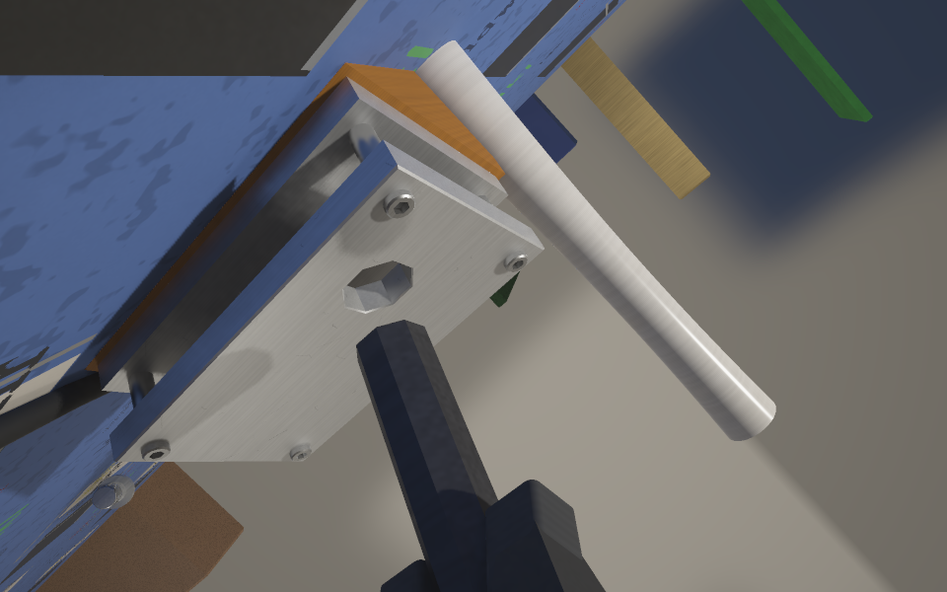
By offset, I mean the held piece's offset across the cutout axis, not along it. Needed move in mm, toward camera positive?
-4.6 mm

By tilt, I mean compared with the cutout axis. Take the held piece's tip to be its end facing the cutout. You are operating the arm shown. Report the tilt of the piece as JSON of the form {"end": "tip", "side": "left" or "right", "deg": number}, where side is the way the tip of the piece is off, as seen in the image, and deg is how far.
{"end": "tip", "side": "right", "deg": 4}

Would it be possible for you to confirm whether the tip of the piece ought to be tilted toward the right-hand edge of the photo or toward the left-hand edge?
It ought to be tilted toward the left-hand edge.

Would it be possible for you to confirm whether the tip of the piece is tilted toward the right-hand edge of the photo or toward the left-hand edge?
It is tilted toward the right-hand edge.

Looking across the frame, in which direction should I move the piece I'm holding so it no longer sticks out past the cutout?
To the right.

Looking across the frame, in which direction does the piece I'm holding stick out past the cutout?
To the left.

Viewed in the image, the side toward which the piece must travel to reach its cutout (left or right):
Right

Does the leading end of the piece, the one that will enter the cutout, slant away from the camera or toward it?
away
